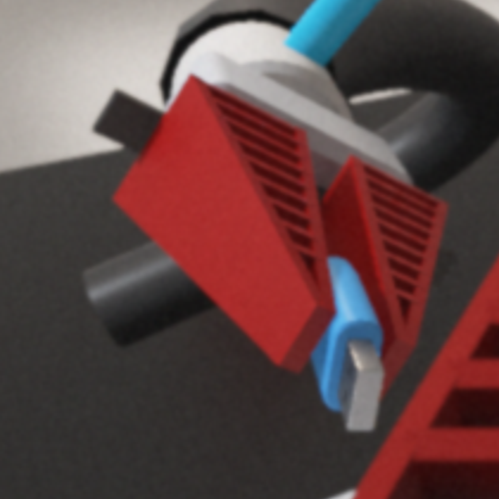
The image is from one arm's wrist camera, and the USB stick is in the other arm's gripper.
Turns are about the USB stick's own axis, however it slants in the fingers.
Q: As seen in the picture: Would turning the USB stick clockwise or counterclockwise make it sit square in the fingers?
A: clockwise

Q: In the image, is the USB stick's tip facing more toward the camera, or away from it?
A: toward

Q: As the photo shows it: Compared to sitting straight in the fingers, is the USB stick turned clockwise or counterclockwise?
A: counterclockwise
